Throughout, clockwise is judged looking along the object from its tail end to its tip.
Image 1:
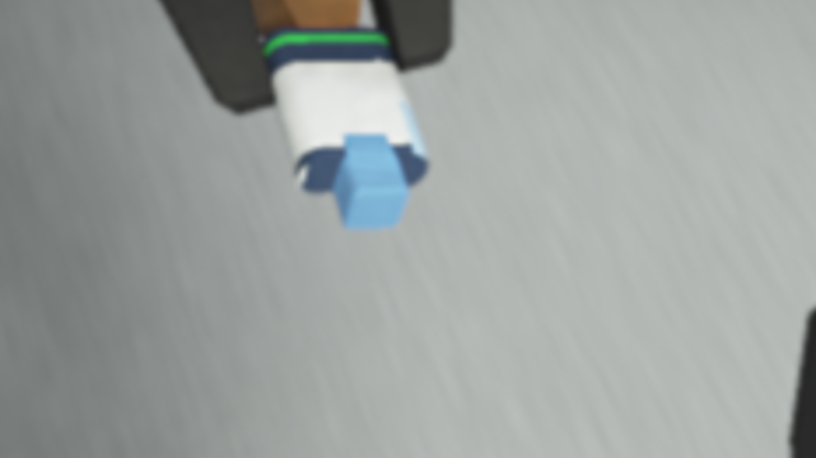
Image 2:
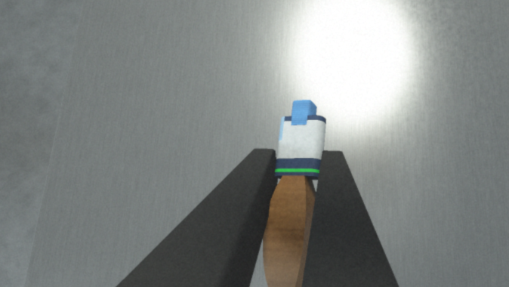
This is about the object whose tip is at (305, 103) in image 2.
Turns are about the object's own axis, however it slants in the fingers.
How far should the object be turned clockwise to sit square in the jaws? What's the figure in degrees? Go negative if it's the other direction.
17
